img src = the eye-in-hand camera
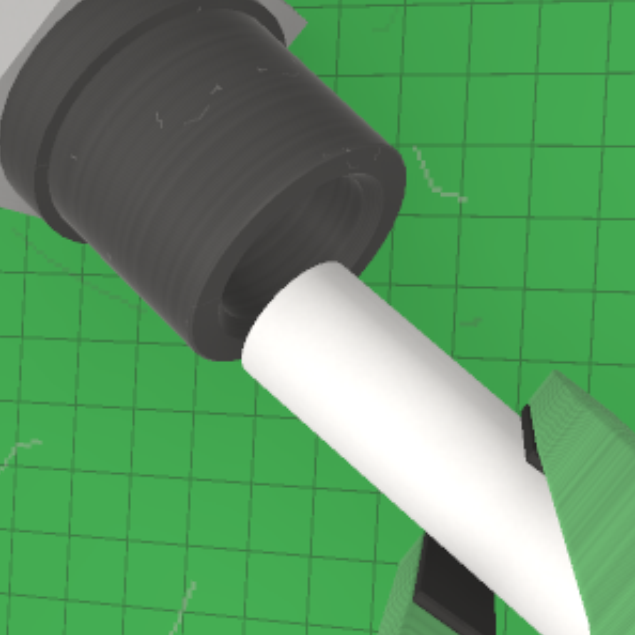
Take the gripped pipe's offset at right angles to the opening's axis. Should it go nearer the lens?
Yes
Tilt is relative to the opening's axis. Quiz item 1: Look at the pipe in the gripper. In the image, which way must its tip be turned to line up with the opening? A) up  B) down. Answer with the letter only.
A
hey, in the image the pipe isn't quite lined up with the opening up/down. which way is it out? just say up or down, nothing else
down
